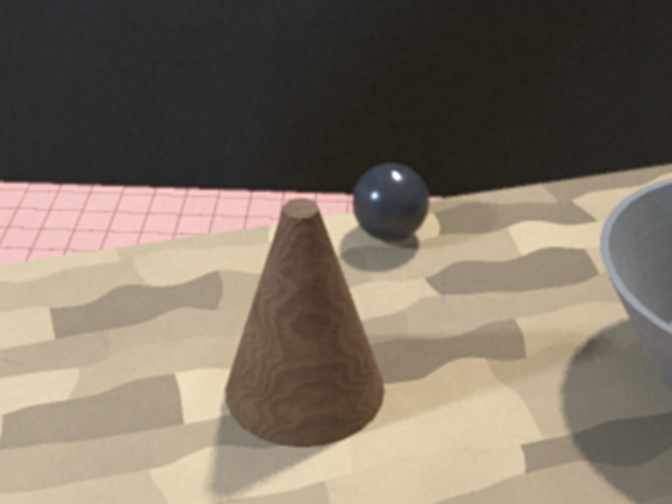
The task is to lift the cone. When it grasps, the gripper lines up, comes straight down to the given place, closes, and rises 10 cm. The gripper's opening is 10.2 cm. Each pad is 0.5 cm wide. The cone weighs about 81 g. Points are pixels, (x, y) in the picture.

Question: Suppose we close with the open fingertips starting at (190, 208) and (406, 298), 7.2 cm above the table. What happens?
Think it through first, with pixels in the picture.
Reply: Way in: clear.
The fingers overlap it by 2.1 cm from their tips.
Width at the pads: 2.4 cm
Once gripped, the pads press on it about 15° from head-on.
Weight: about 81 g
Center of mass: (303, 338), 0.1 cm horizontally from the middle of where it's gripped
The pads can hold that.
Answer: It's held firmly, and lifts cleanly.
